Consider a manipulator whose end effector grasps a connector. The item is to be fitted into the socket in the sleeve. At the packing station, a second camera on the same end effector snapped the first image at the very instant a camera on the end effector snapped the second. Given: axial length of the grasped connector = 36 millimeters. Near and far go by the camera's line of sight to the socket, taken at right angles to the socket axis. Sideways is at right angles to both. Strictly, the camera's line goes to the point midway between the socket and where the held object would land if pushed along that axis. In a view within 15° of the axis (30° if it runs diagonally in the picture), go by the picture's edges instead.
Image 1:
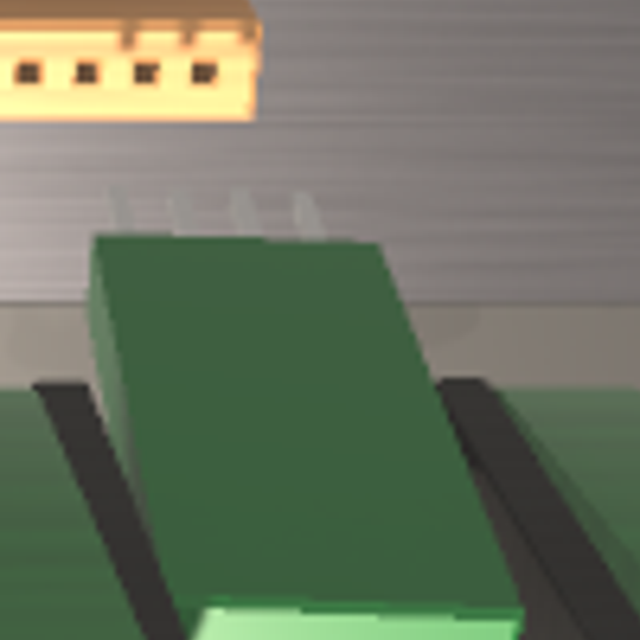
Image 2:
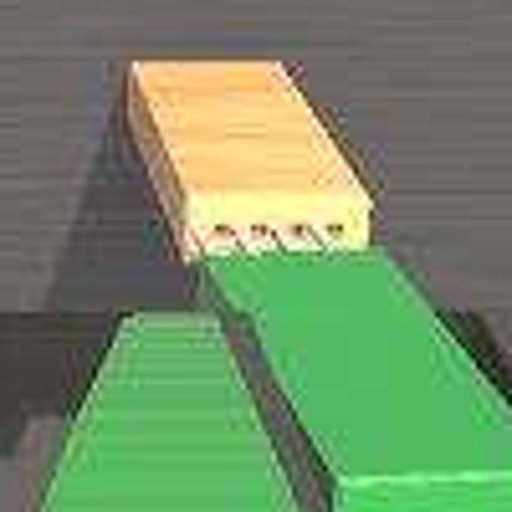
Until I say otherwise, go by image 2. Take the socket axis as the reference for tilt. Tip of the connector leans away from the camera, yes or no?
No

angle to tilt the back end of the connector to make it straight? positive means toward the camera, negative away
+4°

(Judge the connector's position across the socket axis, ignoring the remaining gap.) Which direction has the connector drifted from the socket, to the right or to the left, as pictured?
It has drifted to the left.

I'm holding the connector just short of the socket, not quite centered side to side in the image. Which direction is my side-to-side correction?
Rightward.

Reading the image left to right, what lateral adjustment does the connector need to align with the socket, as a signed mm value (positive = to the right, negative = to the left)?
+1 mm

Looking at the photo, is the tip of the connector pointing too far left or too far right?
It's pointing too far left.

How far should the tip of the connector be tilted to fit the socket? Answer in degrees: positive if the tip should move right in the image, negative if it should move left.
+4°

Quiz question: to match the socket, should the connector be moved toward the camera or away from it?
Away from it

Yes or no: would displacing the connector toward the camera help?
No

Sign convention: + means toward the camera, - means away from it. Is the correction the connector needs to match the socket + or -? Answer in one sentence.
The correction is -.
